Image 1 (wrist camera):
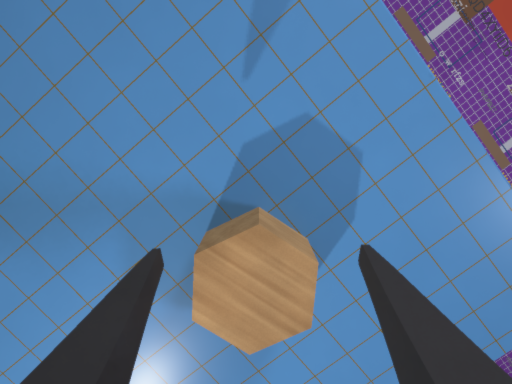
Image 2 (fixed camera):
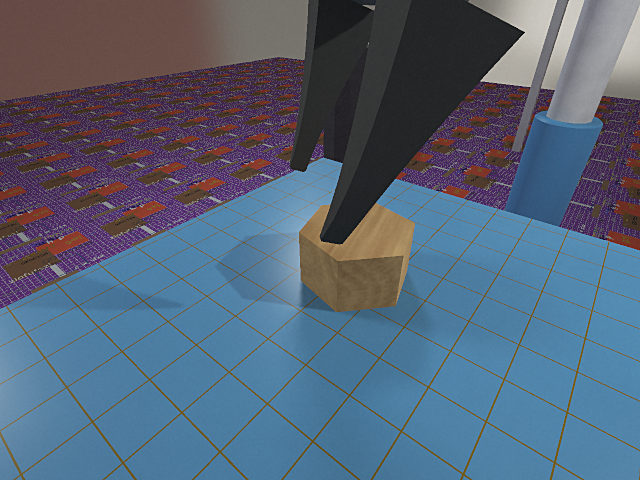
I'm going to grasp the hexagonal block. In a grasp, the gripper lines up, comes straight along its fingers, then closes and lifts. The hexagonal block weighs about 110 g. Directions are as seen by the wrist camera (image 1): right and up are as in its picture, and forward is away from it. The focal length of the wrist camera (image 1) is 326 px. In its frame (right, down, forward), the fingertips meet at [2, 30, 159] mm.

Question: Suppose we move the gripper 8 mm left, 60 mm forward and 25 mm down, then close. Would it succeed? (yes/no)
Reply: yes
